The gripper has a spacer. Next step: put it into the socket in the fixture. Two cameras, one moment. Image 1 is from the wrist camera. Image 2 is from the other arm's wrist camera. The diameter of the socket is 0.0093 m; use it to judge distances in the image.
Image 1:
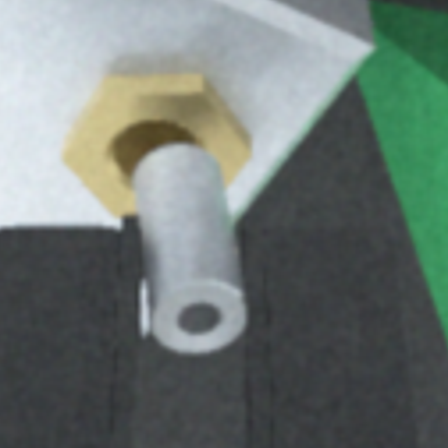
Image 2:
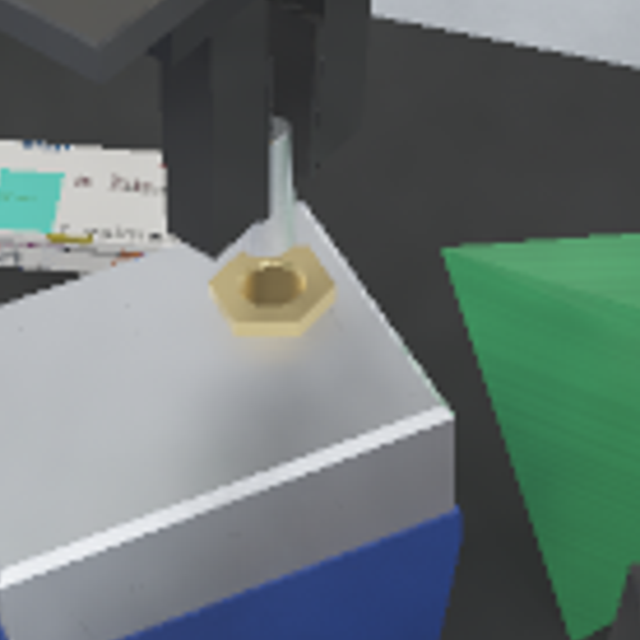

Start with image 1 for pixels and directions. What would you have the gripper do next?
Swing the spacer's tail end 6° left and 4° to the far side, pivoting on its leading end. Move the spacer 2.3 mm left and 2.4 mm to the far side. Then push it straight in.
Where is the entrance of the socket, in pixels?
(156, 157)
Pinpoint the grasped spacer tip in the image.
(177, 180)
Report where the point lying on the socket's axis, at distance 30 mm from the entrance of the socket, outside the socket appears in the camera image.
(149, 382)
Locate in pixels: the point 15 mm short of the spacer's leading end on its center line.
(193, 282)
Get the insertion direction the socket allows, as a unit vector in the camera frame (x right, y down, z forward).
[0.00, -0.68, 0.73]
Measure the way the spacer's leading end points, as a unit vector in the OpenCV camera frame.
[-0.10, -0.63, 0.77]
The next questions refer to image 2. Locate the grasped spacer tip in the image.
(266, 240)
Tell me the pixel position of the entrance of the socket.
(271, 283)
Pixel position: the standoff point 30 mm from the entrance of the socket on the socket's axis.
(258, 128)
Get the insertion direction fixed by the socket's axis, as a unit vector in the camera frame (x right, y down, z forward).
[0.11, 0.64, 0.76]
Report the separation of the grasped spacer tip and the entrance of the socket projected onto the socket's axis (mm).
6.0 mm
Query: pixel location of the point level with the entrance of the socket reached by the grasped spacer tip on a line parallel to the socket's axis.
(269, 269)
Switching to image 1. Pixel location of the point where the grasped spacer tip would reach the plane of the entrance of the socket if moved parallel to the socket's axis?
(178, 141)
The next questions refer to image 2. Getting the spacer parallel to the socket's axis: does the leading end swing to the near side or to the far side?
Far side
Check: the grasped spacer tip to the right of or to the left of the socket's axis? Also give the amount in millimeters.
Left, 0.2 mm
